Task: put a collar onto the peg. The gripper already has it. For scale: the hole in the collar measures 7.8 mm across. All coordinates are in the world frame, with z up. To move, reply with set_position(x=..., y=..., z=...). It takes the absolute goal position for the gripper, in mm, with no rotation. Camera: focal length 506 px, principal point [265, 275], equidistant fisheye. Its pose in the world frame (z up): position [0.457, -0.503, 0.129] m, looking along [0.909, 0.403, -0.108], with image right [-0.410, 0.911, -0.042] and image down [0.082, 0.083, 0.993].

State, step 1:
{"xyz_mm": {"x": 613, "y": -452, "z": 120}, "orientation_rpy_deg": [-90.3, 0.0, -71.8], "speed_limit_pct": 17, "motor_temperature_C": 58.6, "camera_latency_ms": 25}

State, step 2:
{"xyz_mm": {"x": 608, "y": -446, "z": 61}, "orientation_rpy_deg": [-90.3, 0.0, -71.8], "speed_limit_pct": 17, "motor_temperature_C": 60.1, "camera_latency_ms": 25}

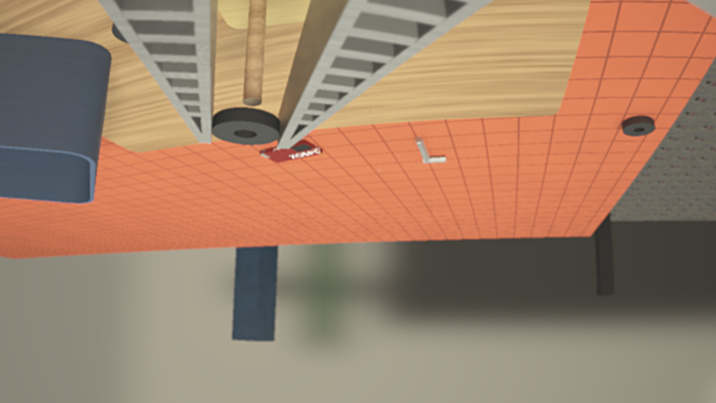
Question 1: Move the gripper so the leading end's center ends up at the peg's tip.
set_position(x=610, y=-444, z=53)
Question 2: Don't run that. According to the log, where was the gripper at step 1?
{"x": 613, "y": -452, "z": 120}
